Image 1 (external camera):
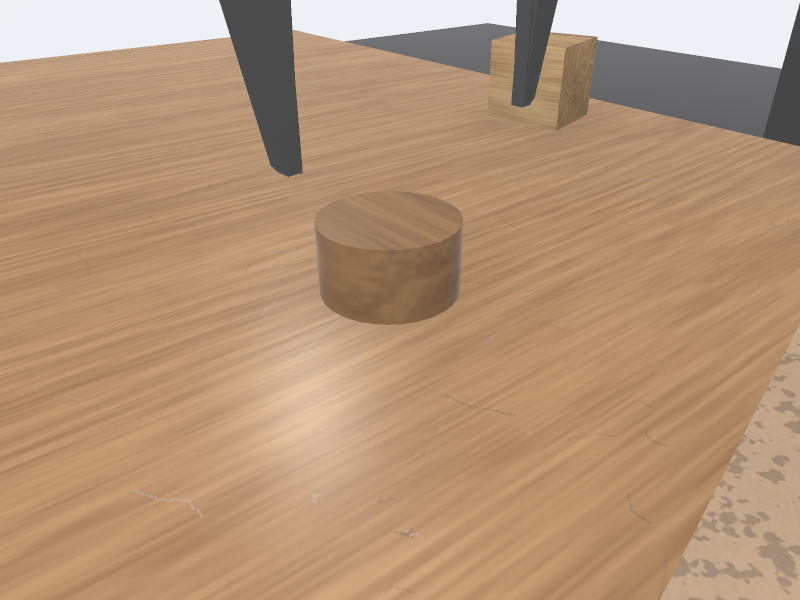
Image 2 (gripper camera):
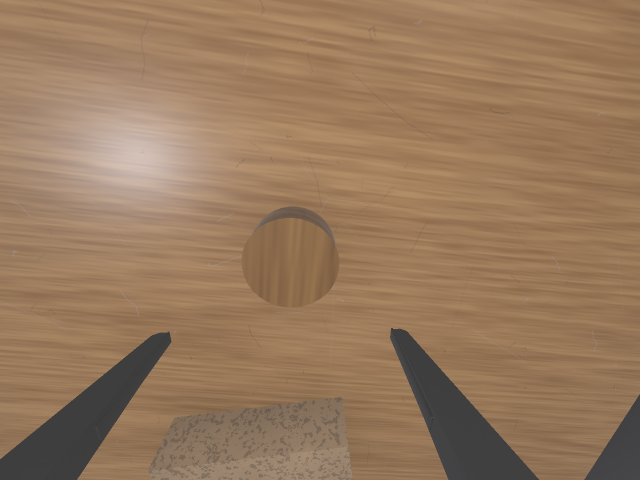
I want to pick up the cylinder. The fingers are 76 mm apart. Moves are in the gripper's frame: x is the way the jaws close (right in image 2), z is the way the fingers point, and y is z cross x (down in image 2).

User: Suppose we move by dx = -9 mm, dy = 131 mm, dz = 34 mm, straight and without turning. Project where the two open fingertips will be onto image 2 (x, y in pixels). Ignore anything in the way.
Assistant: [219, 477] and [342, 472]

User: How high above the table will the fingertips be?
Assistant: 15 mm

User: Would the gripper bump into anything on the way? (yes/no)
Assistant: yes
